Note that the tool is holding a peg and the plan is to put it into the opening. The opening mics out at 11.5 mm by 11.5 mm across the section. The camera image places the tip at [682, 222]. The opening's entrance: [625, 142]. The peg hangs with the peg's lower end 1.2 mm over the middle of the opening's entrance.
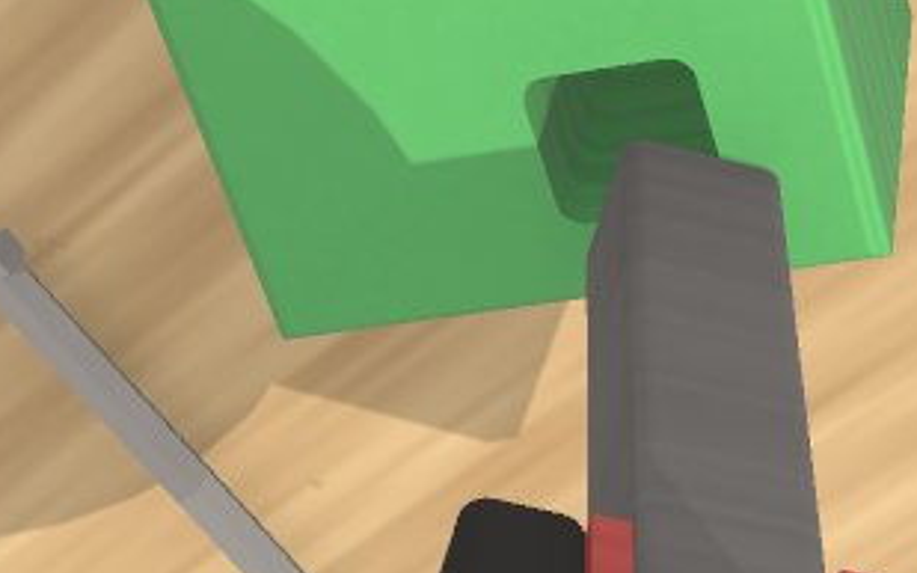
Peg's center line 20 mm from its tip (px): [693, 403]
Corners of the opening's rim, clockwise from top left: [516, 81], [689, 54], [732, 202], [563, 227]
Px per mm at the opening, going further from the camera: 12.8
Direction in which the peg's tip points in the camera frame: [-0.03, -0.51, 0.86]
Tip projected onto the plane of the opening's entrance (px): [684, 212]
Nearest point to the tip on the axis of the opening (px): [623, 152]
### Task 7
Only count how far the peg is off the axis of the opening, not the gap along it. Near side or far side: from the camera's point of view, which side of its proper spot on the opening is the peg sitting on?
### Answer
Far side
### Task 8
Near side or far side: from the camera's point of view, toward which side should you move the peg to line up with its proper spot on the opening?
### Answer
Near side
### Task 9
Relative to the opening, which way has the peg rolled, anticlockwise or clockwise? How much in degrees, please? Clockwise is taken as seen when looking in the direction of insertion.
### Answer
30 deg clockwise
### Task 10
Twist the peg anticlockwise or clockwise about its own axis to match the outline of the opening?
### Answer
Anticlockwise
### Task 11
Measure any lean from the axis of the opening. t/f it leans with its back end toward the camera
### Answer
true
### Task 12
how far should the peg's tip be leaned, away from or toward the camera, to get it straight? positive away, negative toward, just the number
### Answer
-4°
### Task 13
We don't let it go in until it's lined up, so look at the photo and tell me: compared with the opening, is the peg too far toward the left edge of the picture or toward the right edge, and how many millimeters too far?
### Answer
Toward the right edge, 5 mm
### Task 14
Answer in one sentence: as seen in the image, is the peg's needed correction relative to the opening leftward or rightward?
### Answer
Its needed correction is leftward.
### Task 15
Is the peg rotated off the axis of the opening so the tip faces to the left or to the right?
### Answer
Left
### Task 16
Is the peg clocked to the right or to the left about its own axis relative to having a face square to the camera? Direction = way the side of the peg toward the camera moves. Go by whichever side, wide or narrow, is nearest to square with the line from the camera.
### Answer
Right
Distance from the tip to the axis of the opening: 6 mm
